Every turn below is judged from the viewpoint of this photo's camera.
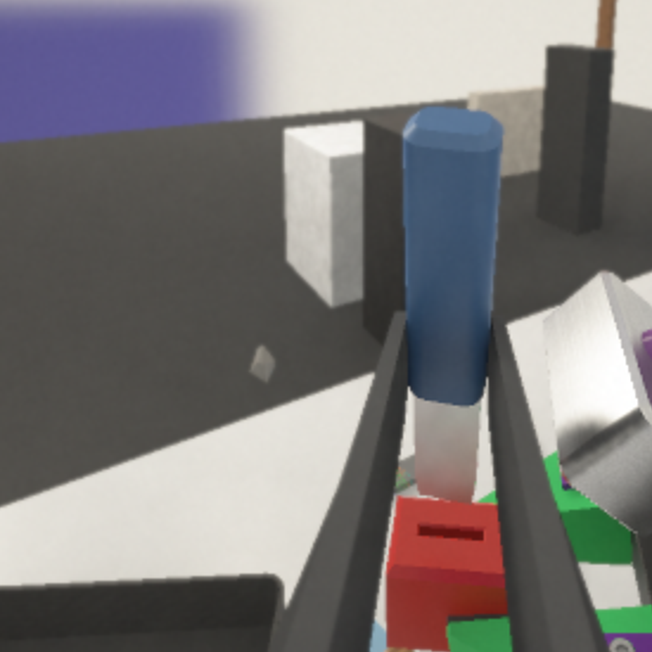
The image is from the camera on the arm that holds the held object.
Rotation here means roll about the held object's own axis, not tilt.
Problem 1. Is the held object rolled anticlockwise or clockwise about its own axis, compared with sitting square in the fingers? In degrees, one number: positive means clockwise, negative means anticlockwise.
8.6
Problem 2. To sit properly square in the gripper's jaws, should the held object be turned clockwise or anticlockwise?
Anticlockwise
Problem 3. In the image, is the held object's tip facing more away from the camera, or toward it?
Away
